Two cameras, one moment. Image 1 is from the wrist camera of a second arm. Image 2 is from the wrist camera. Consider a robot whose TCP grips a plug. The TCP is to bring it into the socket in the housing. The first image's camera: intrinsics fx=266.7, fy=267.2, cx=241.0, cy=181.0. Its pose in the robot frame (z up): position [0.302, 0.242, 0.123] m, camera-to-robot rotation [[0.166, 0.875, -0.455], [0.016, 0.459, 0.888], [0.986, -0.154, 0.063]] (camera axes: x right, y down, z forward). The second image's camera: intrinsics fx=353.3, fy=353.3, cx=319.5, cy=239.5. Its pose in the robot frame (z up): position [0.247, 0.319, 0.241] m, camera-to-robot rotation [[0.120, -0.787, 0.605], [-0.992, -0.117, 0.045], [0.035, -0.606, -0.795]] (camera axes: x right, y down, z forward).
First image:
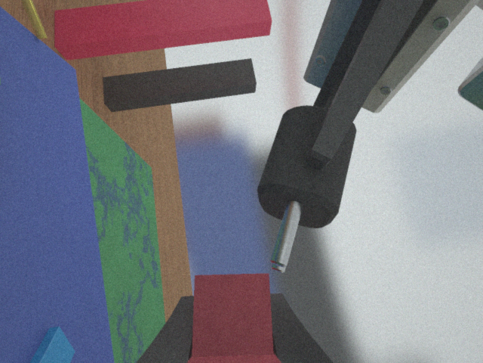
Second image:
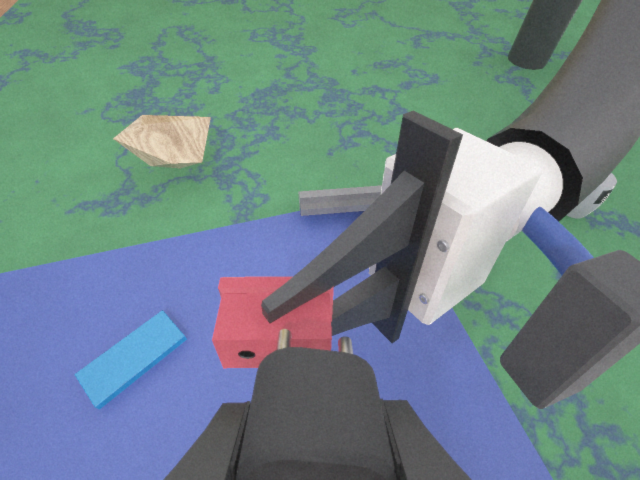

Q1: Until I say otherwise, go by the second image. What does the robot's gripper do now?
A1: Swing the plug's back end 20.5° farther from the camera, pivoting on its tip. Twist it 9.1° counterclockwise, as seen from its back end. Shift the plug 13 mm left and 14 mm farther from the camera. Then guide it straight in.
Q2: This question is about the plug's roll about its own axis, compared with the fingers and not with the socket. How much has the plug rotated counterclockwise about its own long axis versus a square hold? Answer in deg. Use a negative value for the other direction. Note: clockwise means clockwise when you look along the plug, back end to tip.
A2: -9.2
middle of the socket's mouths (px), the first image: [232, 274]
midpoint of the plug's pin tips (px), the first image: [277, 268]
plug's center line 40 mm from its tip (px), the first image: [310, 151]
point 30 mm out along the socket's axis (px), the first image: [231, 189]
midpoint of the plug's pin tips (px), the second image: [315, 337]
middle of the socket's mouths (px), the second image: [274, 354]
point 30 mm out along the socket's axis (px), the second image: [266, 453]
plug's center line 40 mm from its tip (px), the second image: [315, 461]
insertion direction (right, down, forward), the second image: [-0.02, -0.70, 0.71]
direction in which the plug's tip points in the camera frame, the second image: [-0.02, -0.41, 0.91]
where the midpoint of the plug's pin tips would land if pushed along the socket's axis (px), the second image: [315, 333]
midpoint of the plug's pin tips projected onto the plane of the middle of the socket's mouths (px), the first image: [277, 273]
